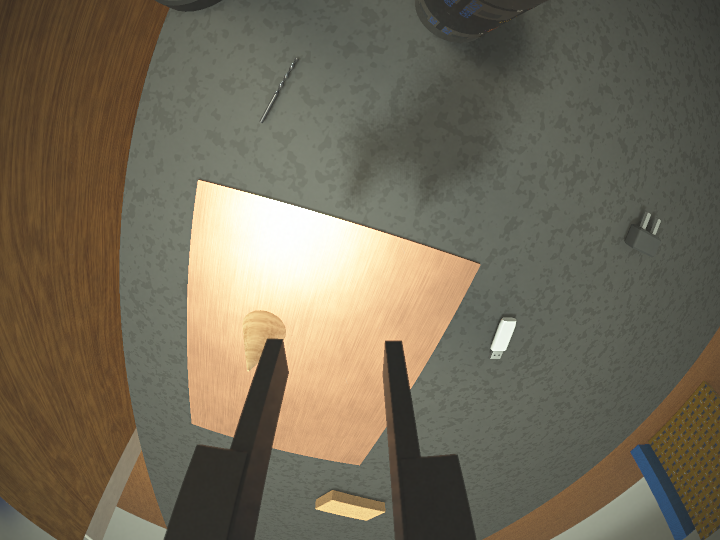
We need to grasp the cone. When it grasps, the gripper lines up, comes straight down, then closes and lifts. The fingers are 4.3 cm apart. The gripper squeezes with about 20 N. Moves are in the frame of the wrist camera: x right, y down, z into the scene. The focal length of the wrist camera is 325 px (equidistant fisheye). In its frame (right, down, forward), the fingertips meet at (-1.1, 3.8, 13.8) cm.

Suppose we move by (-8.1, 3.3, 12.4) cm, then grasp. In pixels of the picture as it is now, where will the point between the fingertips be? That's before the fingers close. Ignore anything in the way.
(253, 352)

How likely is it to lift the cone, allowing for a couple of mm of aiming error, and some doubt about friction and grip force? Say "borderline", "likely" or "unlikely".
likely

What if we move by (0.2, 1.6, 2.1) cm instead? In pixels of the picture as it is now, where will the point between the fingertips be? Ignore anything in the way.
(341, 376)

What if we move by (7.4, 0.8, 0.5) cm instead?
(489, 365)

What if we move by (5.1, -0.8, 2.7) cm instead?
(435, 327)

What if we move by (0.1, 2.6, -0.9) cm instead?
(335, 418)
